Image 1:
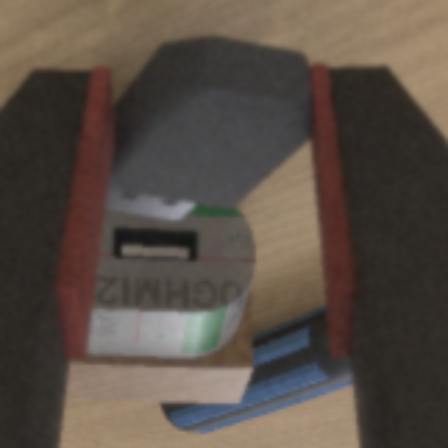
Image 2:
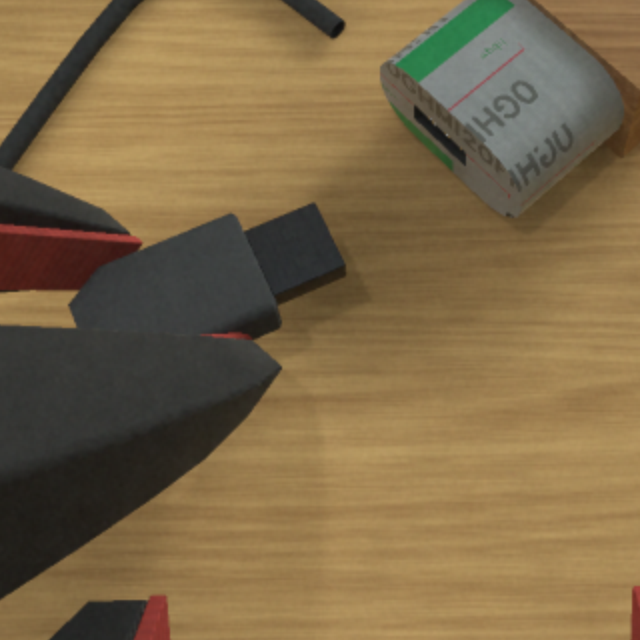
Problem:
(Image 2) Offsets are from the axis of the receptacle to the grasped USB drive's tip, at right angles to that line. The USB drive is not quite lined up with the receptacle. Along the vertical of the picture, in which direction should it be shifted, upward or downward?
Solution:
Upward
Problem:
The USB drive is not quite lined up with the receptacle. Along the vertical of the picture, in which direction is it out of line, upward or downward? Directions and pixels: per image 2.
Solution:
Downward
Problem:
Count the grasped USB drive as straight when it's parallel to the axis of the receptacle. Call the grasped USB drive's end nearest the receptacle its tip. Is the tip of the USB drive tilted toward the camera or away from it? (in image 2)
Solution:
toward
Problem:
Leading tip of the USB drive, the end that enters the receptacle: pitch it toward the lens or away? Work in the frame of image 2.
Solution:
Away
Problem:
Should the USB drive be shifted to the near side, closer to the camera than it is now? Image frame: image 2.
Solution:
No
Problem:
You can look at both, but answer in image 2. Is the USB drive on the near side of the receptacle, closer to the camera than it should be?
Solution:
Yes
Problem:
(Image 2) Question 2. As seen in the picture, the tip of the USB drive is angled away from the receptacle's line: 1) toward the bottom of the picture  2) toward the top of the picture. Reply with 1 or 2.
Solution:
1
